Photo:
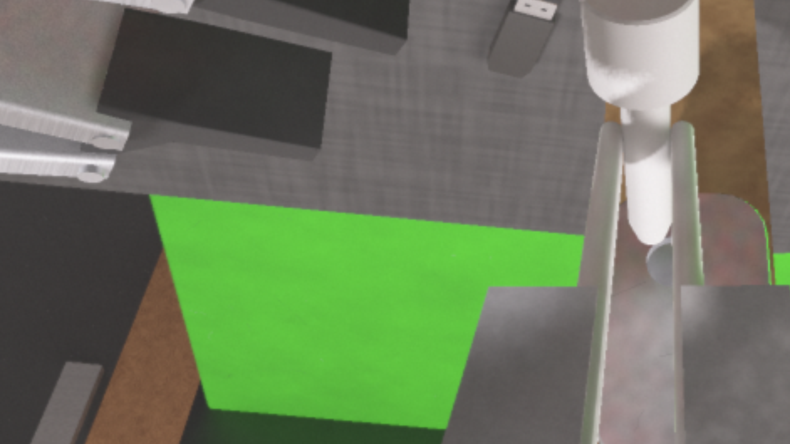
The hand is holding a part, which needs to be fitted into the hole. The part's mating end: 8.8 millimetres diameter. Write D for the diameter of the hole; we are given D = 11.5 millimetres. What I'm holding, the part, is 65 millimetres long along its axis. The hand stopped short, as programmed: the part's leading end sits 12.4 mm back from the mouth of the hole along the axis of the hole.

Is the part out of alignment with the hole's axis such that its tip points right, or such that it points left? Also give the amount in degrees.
right, 1 degree
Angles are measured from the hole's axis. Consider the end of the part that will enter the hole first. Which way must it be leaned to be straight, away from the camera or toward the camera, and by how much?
Away from the camera, 6°
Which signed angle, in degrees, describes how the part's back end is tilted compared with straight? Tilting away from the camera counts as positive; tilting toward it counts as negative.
+6°
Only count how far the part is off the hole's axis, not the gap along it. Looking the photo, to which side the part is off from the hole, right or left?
Left
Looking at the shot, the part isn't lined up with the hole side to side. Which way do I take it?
Right
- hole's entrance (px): [673, 261]
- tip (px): [651, 232]
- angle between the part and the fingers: 66 degrees
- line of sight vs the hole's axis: 28 degrees
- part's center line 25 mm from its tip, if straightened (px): [649, 162]
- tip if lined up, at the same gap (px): [673, 231]
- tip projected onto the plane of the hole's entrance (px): [652, 262]
